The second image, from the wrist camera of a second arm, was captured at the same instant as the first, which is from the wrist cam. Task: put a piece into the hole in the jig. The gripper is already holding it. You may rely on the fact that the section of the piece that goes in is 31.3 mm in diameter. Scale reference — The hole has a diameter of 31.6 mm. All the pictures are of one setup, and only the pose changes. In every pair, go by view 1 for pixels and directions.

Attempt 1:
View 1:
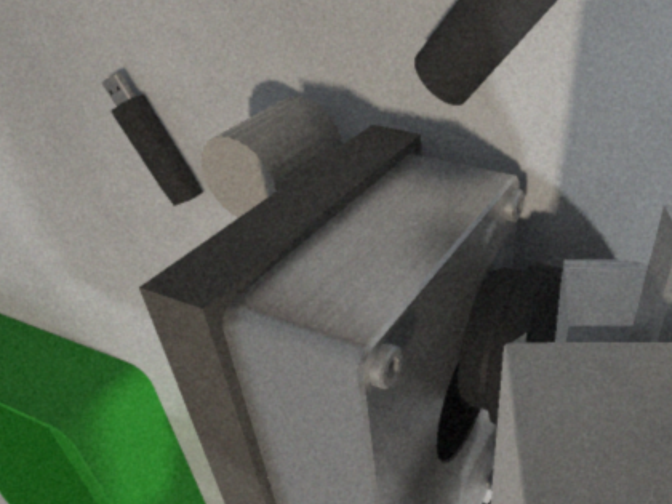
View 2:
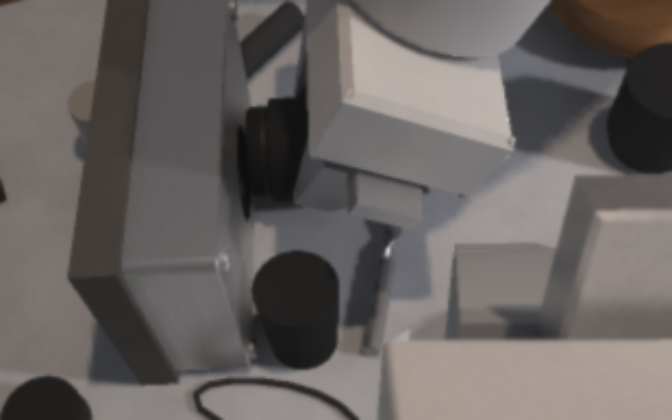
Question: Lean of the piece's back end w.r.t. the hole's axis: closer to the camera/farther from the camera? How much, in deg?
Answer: Farther, 0.7°

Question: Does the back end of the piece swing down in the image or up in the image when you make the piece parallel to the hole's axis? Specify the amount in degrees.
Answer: Down, 2.1°
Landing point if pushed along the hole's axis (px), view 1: [479, 334]
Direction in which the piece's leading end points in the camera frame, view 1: [-0.92, -0.25, 0.31]

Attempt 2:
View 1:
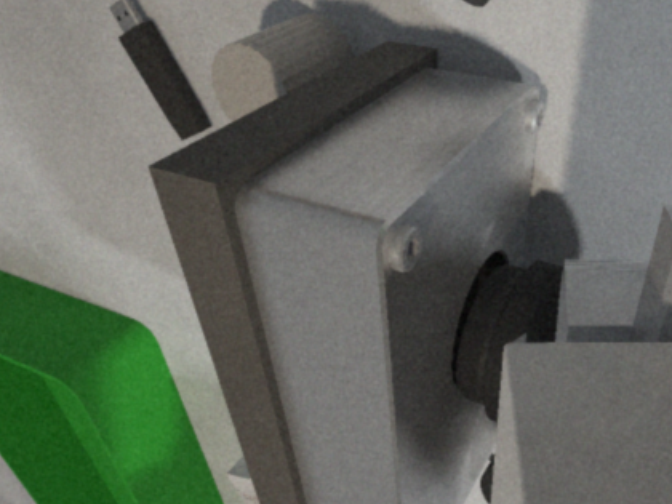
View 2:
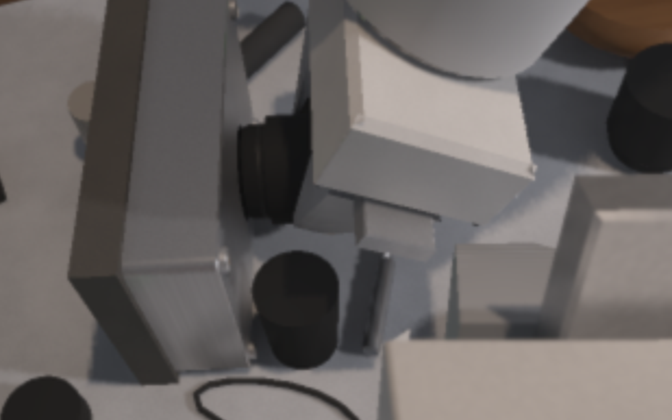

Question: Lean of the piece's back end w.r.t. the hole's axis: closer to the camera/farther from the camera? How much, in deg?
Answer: Closer, 0.2°

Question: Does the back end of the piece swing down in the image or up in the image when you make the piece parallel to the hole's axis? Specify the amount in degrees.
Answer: Up, 0.1°
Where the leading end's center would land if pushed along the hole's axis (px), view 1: [479, 329]
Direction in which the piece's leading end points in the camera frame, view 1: [-0.90, -0.29, 0.33]

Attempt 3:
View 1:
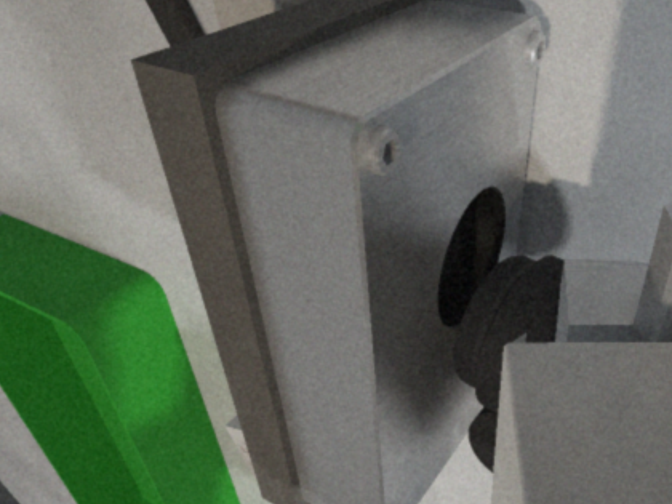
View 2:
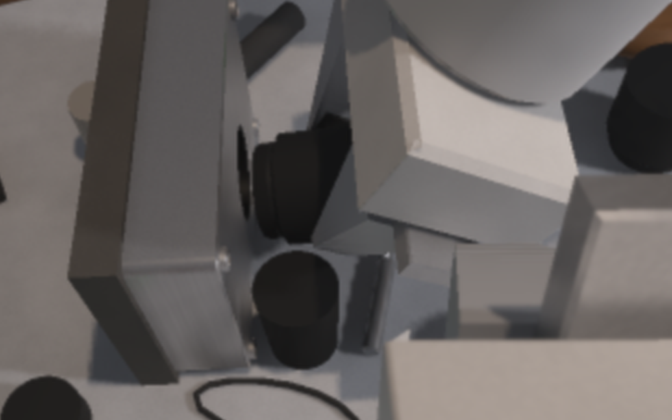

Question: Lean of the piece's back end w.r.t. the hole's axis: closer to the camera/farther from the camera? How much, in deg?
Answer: Closer, 3.5°

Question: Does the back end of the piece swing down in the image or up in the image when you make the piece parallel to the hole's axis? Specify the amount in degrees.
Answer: Up, 5.4°
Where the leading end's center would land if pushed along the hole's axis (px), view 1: [464, 308]
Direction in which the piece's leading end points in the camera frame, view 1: [-0.82, -0.42, 0.40]
